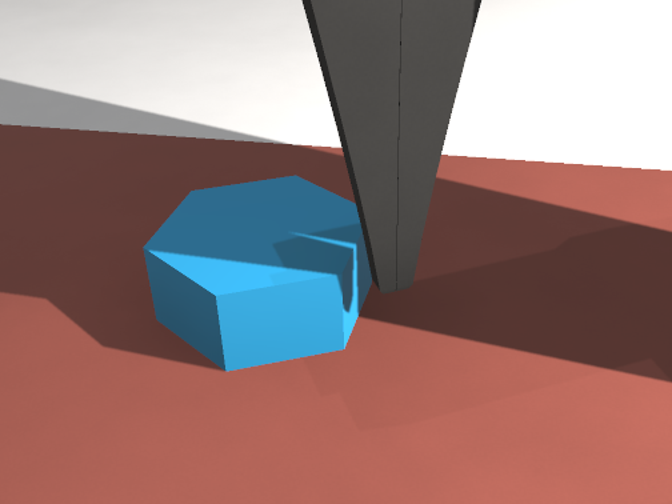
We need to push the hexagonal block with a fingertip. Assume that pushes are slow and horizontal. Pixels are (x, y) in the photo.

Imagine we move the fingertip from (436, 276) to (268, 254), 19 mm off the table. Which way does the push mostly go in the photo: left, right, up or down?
left

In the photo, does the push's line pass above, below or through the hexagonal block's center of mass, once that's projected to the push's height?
Through it

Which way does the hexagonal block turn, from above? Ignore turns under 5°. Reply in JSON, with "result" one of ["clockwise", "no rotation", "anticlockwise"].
{"result": "no rotation"}
